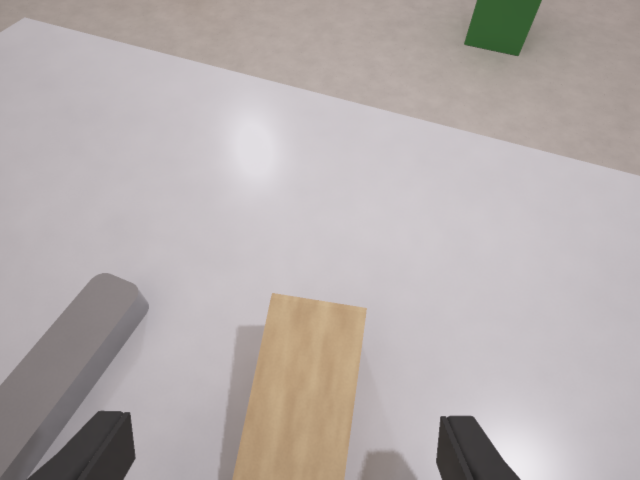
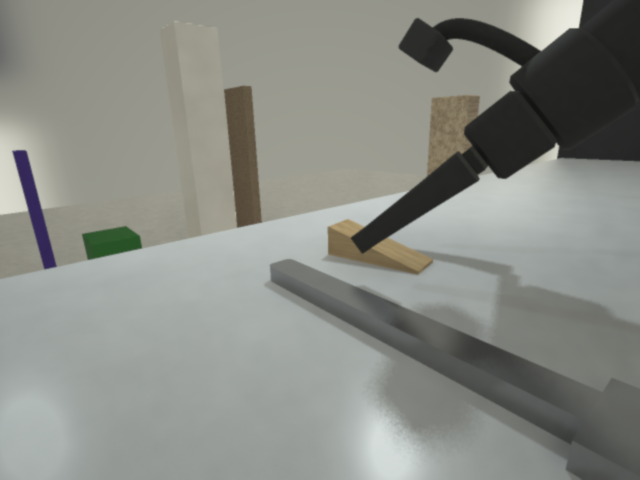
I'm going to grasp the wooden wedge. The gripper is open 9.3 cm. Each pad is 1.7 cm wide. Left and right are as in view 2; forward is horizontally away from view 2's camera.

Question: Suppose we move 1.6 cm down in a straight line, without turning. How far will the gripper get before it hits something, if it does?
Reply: All the way
